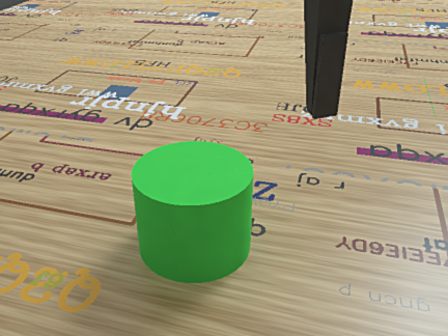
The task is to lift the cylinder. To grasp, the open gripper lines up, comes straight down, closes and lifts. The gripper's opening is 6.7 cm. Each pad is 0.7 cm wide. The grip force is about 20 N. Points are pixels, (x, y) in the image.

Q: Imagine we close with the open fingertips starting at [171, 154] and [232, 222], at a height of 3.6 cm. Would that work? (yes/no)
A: yes
